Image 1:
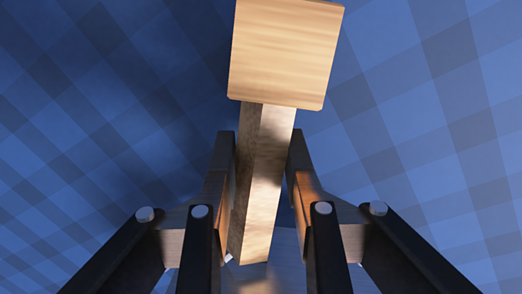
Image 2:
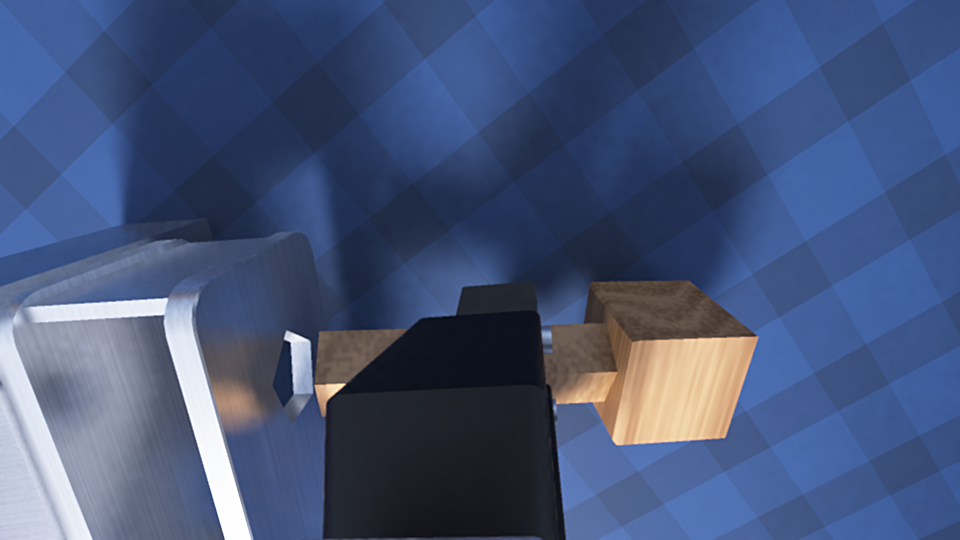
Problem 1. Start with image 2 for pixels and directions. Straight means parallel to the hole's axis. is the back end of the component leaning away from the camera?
yes

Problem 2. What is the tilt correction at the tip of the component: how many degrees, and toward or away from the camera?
12° away from the camera

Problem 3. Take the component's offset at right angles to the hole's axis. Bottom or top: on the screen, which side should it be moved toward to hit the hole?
bottom

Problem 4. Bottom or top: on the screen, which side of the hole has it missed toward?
top

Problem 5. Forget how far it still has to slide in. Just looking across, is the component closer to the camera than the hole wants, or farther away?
farther away

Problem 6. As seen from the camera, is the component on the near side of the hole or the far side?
far
